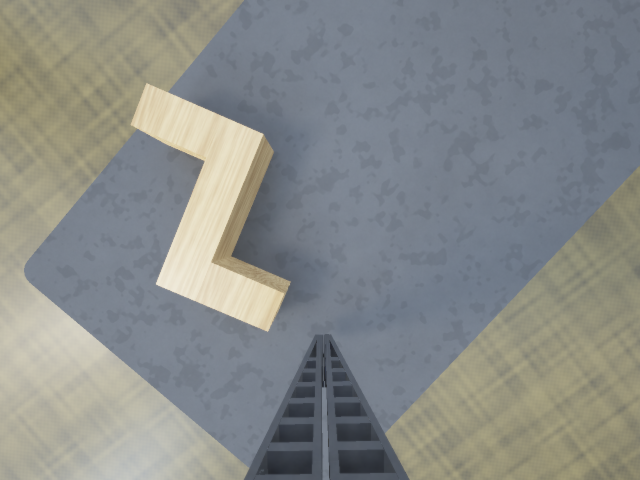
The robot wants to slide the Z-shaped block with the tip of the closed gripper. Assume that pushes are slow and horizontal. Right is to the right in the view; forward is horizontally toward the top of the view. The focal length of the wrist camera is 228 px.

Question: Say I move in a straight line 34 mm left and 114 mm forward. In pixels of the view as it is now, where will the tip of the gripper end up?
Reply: (249, 99)

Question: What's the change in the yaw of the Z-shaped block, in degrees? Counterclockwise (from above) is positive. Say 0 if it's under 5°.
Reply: 13

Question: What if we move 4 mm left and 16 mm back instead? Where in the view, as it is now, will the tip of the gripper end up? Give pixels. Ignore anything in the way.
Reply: (315, 376)

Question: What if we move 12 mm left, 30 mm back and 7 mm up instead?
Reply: (297, 414)
